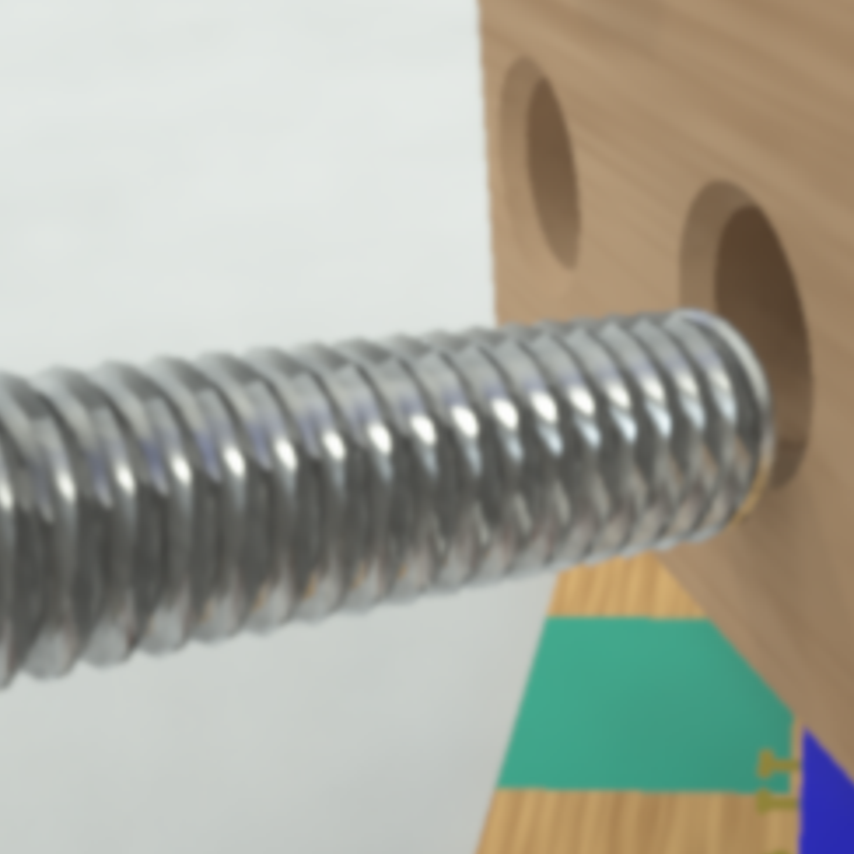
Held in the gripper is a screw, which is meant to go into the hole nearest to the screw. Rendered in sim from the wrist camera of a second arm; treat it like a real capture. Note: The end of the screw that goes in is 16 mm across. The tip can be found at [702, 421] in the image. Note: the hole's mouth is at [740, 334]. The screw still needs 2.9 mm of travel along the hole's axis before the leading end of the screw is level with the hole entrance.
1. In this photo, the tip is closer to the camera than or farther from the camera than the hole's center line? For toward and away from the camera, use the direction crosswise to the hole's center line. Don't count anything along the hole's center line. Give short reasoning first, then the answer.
Tip at [702, 421], hole at [740, 334]
Gap along the axis ≈ 2.9 mm
Pushed straight in, it lands at [740, 413]
Its miss has a component of 16.1 px farther from the camera
Scale that way ≈ 5.64 px/mm
Offset = 16.1 / 5.64 = 2.9 mm
Answer: farther
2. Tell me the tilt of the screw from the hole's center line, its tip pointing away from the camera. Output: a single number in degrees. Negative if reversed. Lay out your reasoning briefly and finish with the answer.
If it were straight, the screw would be seen about 69° from end-on
It's seen about 46° from end-on
Its back end leans 69 - 46 = 23° closer to the camera, so its tip points farther from the camera
Answer: +23
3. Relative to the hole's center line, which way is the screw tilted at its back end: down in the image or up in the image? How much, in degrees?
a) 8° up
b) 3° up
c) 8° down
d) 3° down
b
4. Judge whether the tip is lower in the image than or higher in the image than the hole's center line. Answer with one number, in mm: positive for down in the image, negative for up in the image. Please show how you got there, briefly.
Tip at [702, 421], hole at [740, 334]
Gap along the axis ≈ 2.9 mm
Pushed straight in, it lands at [740, 413]
Its miss has a component of 76.7 px down in the image
Scale that way ≈ 14.57 px/mm
Offset = 76.7 / 14.57 = 5.3 mm
Answer: +5.3
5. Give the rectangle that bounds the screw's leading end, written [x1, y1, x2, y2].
[632, 317, 777, 525]
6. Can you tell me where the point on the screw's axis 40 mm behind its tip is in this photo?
[167, 503]
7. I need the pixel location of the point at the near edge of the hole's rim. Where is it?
[792, 321]
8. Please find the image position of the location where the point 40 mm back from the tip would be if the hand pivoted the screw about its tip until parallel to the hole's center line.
[95, 550]
